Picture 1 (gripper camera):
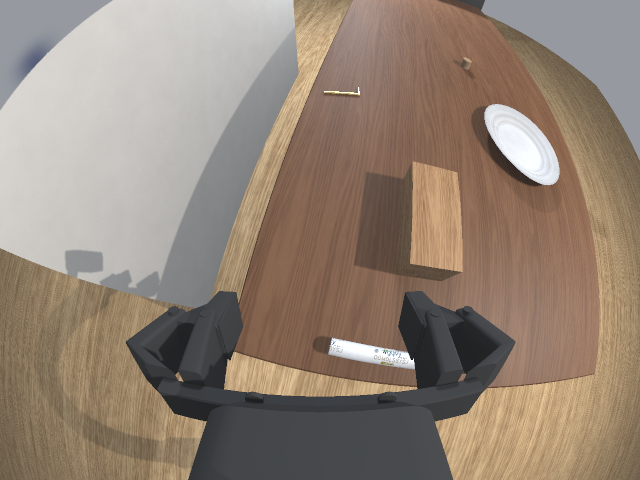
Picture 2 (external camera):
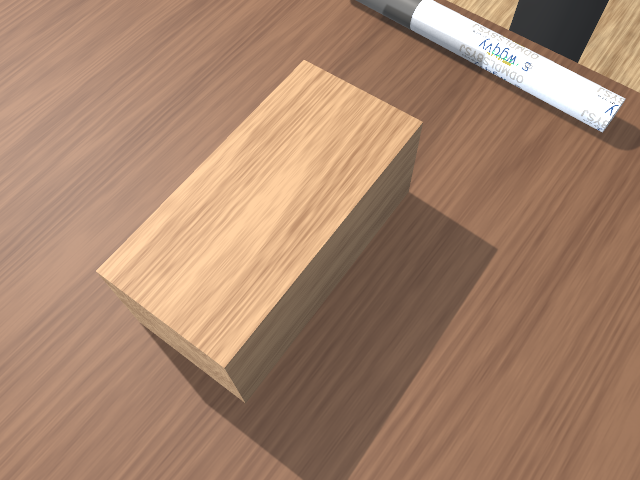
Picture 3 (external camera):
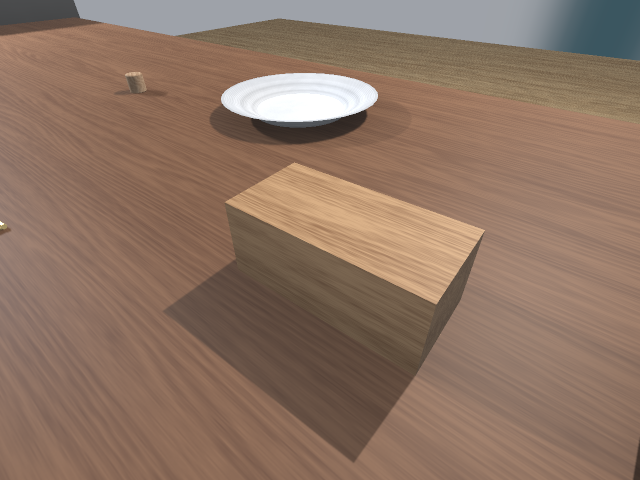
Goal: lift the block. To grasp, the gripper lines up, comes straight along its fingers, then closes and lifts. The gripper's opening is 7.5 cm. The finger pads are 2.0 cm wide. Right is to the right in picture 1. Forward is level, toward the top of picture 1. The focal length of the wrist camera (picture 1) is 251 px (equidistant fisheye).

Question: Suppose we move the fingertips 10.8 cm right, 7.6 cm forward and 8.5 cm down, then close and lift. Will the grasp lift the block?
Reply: Yes

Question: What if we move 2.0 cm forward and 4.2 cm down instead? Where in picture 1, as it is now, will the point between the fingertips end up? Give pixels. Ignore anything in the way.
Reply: (320, 283)

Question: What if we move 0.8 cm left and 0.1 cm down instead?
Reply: (303, 312)
